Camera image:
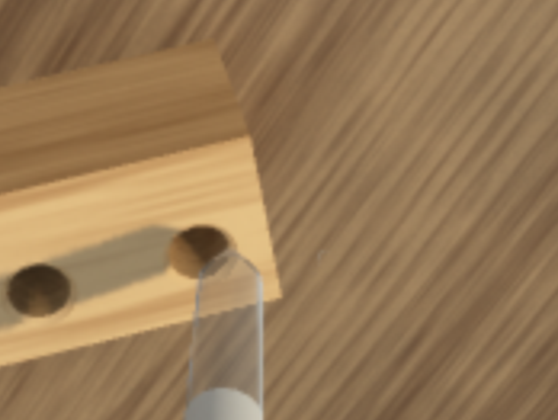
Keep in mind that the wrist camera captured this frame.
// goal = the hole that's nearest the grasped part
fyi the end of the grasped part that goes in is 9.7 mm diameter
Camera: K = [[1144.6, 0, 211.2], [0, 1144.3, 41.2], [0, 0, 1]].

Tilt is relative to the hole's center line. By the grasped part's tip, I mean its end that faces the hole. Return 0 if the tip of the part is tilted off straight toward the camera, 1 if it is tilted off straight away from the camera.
1

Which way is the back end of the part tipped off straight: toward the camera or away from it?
The back end is tipped toward the camera.

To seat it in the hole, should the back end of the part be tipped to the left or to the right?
right

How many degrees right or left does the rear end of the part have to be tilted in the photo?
10° right.

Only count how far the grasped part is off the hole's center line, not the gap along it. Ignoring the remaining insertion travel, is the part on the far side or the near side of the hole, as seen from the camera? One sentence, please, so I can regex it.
It is on the near side.

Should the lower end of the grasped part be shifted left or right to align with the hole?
Left

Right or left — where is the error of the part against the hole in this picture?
Right

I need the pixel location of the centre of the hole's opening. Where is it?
(200,256)

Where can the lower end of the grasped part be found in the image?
(231,254)

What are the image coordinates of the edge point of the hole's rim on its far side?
(207,281)

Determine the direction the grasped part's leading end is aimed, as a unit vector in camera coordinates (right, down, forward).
[0.04, -0.34, 0.94]

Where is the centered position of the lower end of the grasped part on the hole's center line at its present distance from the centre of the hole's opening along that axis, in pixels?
(208,290)

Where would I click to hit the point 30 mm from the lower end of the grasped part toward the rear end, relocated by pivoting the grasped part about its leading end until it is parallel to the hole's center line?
(267,383)

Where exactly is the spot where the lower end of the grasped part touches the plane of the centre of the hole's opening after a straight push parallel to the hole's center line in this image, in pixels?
(221,221)
